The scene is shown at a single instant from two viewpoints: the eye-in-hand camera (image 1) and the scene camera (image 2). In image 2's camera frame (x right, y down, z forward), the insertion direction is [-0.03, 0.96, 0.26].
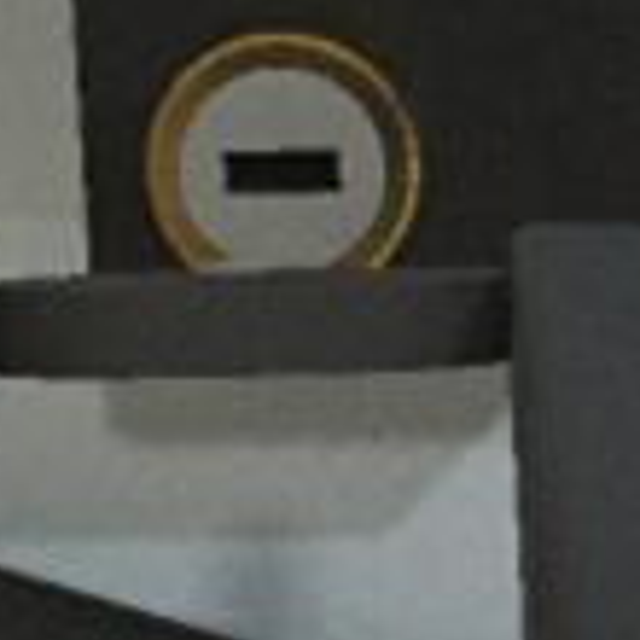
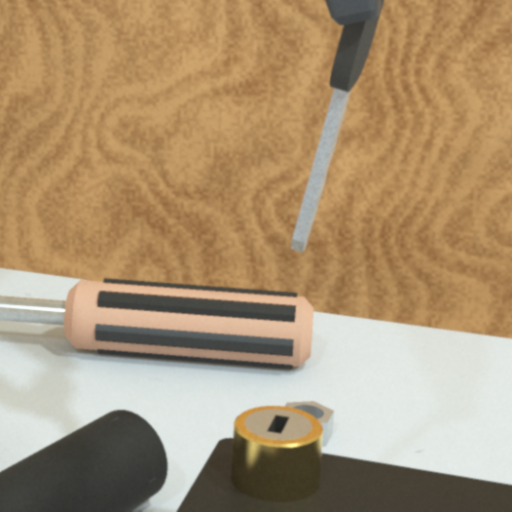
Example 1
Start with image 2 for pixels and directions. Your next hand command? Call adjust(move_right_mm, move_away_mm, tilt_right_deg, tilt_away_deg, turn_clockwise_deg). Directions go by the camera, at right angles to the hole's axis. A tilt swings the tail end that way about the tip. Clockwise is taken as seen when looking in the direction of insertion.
adjust(-1.8, 1.5, -11, 6, 0)
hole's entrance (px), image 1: (282, 171)
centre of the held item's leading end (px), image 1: (262, 281)
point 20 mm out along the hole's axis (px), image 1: (261, 247)
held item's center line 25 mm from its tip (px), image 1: (254, 300)
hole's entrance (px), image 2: (278, 424)
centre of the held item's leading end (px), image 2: (298, 248)
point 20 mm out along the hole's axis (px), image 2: (283, 326)
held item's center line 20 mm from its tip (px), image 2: (326, 149)
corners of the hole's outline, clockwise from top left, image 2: (275, 415), (289, 417), (281, 434), (266, 431)
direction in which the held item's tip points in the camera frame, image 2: [-0.21, 0.90, 0.37]
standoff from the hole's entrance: 36.1 mm
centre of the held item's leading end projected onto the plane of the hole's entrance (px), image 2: (287, 428)
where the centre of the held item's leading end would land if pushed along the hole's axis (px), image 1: (299, 138)
